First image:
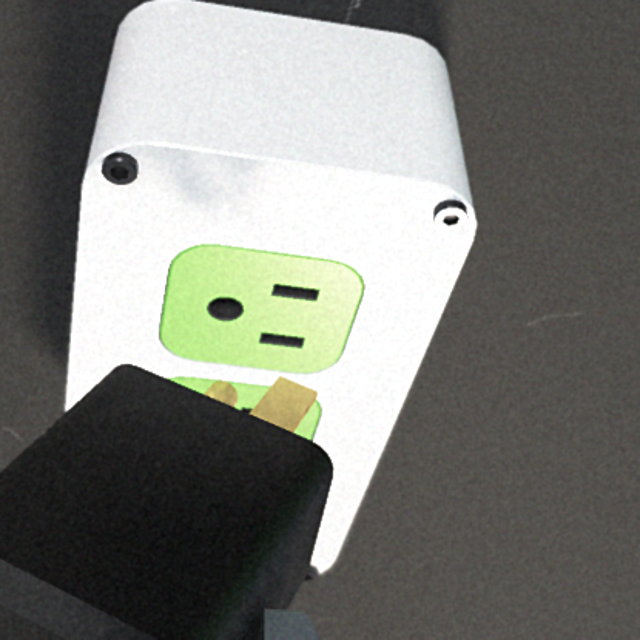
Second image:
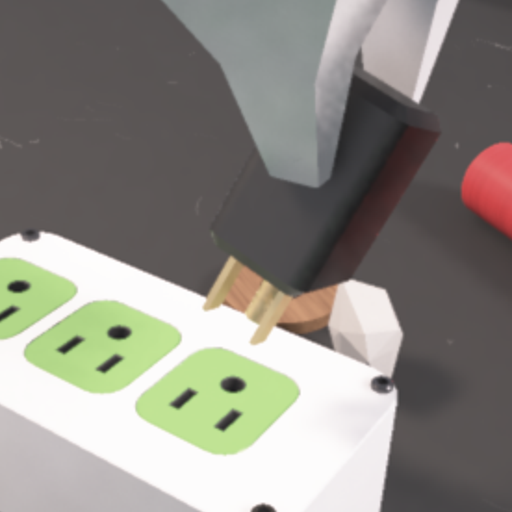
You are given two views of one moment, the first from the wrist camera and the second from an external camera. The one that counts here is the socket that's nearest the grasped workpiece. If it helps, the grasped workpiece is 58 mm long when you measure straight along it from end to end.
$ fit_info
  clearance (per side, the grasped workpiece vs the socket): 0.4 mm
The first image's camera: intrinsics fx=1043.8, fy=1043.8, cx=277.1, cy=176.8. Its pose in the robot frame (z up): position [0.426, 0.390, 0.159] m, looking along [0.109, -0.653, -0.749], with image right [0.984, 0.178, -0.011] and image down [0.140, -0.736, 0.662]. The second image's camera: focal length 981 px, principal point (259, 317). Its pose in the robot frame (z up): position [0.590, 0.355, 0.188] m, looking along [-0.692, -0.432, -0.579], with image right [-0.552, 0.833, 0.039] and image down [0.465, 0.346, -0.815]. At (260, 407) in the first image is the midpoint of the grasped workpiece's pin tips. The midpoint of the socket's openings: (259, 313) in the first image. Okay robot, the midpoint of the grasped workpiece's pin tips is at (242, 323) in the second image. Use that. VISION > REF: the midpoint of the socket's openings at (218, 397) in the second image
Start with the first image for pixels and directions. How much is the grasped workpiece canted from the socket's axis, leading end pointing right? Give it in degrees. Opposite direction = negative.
23
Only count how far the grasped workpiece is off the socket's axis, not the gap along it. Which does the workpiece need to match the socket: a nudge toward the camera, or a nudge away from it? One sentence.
It needs a nudge away from the camera.
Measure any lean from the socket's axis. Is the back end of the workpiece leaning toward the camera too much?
Yes
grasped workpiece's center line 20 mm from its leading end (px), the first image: (200, 483)
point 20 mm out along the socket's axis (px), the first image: (256, 409)
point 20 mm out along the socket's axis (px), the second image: (220, 328)
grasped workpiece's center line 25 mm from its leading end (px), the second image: (300, 225)
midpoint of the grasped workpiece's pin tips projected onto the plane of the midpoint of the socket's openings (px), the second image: (239, 406)
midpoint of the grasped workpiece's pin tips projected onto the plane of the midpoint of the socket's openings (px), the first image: (263, 291)
